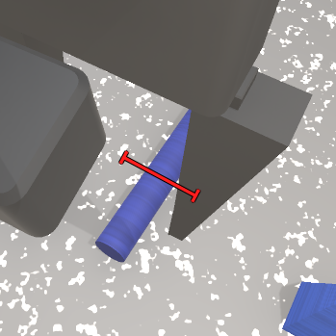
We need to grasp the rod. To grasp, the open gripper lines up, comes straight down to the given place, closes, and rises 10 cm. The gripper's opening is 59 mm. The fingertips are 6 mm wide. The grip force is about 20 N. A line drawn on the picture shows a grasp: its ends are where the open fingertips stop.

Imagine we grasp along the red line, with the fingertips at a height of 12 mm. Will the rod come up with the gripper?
Yes.
